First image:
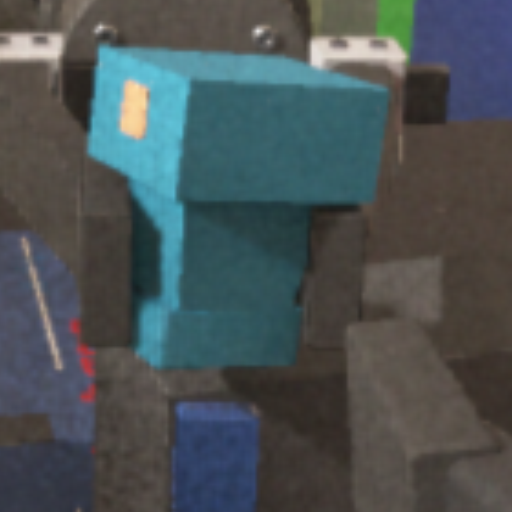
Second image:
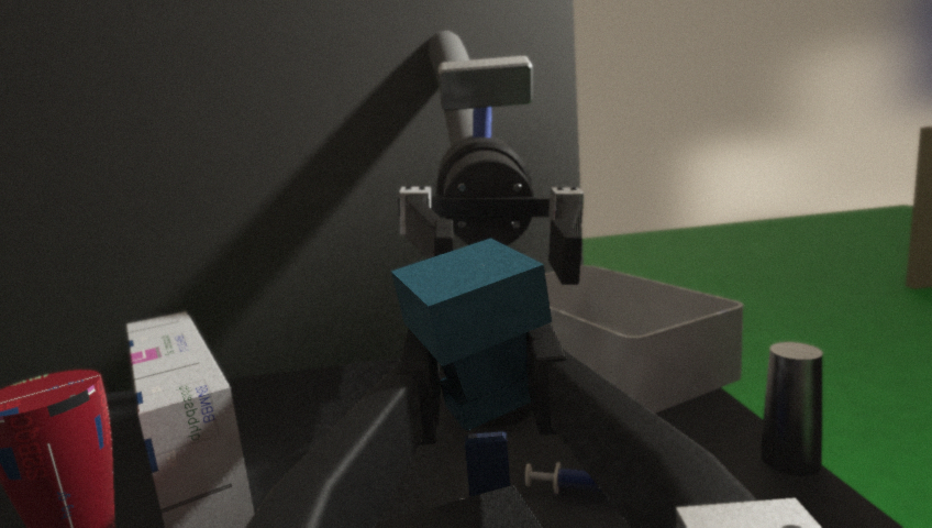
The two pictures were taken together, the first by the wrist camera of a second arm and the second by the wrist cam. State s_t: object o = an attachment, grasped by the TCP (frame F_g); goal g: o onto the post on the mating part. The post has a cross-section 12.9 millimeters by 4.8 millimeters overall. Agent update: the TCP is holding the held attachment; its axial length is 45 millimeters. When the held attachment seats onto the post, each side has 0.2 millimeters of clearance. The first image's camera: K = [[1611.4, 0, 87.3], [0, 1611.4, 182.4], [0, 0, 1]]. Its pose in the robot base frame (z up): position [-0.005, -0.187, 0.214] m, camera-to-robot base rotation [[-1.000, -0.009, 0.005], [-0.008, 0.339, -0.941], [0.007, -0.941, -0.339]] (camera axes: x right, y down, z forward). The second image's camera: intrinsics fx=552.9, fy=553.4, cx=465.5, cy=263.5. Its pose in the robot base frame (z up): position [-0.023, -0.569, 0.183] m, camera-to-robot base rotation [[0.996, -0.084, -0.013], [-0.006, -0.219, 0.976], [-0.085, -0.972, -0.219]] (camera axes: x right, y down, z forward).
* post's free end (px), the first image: (217, 406)
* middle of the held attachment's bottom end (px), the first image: (204, 351)
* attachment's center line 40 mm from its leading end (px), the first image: (236, 98)
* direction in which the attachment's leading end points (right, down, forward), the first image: [-0.11, 0.97, 0.20]
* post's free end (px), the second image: (485, 435)
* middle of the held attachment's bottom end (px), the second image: (490, 402)
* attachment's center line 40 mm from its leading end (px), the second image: (466, 283)
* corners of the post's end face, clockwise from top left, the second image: (468, 434), (502, 431), (502, 435), (468, 438)
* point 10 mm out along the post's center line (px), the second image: (482, 405)
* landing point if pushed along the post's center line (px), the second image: (492, 432)
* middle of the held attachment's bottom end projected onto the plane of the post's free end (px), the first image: (202, 409)

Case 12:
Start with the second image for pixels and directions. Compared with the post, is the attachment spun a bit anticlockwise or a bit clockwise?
anticlockwise

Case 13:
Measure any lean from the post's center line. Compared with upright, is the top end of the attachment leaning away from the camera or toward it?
toward

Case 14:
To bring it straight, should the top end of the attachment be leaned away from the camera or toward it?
Lean it 9 degrees away from the camera.

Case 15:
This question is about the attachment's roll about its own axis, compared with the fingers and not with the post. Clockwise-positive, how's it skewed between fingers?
-23°

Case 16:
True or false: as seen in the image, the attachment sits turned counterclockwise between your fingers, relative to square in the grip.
True

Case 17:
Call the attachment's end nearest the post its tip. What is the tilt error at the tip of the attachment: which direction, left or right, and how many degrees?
Right, 6°

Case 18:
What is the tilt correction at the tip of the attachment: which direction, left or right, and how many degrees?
Left, 6°

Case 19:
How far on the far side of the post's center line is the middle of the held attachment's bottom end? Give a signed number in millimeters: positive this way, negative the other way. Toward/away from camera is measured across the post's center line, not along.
+1.2

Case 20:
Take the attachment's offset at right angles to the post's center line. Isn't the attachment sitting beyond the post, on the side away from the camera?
Yes

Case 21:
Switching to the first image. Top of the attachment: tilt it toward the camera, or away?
Toward

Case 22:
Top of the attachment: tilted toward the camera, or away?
Away
